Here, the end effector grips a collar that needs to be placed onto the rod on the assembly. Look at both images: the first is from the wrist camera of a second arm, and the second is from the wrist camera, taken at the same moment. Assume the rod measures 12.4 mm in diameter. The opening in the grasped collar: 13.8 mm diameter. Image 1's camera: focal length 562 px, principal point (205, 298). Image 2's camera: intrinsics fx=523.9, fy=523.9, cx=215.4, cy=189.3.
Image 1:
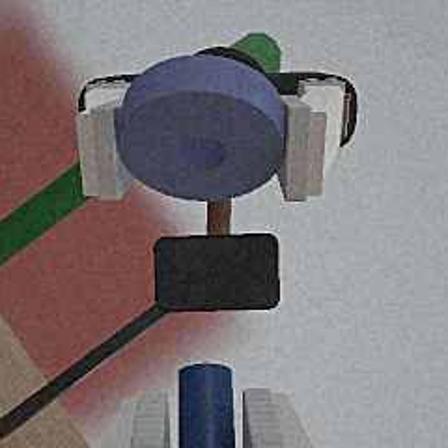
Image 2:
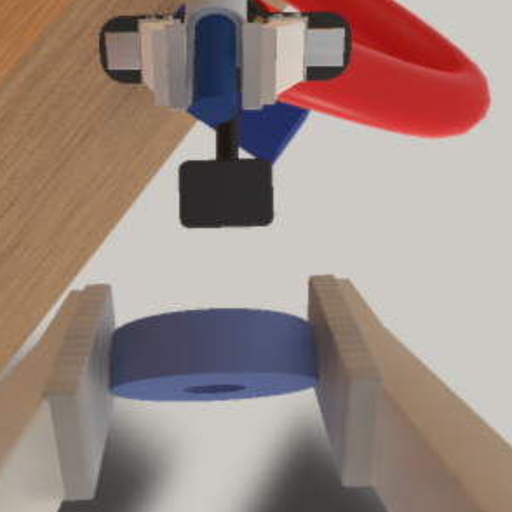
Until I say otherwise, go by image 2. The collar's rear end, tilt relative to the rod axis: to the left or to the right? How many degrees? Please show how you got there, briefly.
Leading end at (212, 334)
10 mm back along its center line: (214, 380)
If it were straight, that would be at (211, 380)
The difference has a component of 2.7 px to the right
At about 4.57 px/mm, that's 2.7 / 4.57 = 0.6 mm
Its rear end leans asin(0.6 / 10) = 3° that way, so its leading end points to the left
=> Right, 3°

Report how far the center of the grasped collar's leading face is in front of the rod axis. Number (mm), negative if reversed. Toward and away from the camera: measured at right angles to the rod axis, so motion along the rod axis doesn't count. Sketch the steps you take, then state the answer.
Image 2: leading end at (212, 334), rod at (213, 111)
Image 1: leading end at (201, 153), rod at (204, 372)
Let g be the gap along the axis, d the offset away from image 2's camera, and s the offset to the right in image 2
s ≈ 0.8 mm
In image 2 it looks 50.4 mm out along the axis: 0.8 g + 0.6 d = 50.4
In image 1 it looks 58.5 mm out along the axis: 0.95 g + 0.31 d + 0.02 s = 58.5
Solving: g = 60.5 mm, d = 3.4 mm
=> -3.4
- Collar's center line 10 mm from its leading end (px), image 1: (202, 125)
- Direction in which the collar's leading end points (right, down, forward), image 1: [-0.03, 0.91, -0.42]
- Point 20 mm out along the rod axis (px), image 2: (212, 173)
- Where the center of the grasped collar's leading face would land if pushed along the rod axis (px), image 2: (216, 118)
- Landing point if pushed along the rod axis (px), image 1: (207, 367)
